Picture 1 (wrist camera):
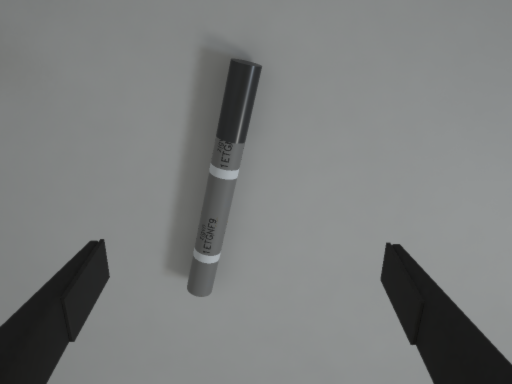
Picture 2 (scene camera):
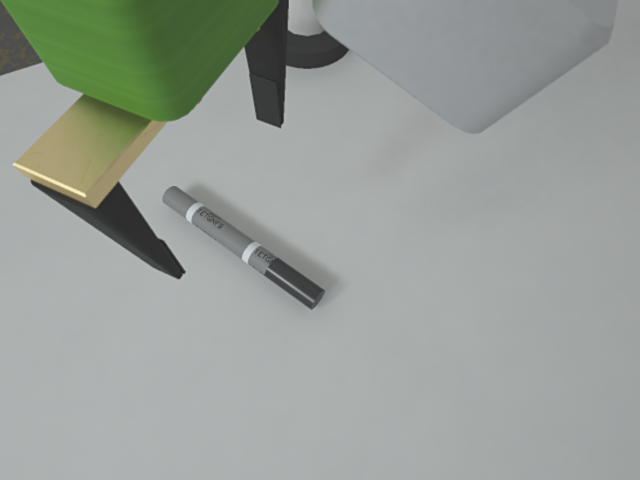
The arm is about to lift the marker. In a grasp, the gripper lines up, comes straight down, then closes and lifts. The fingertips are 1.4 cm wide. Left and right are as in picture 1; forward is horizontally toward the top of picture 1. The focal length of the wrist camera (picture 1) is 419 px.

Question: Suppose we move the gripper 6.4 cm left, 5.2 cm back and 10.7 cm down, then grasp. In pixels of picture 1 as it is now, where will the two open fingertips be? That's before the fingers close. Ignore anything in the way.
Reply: [70, 236] and [216, 237]

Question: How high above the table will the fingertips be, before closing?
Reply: 0.6 cm

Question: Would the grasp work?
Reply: No.
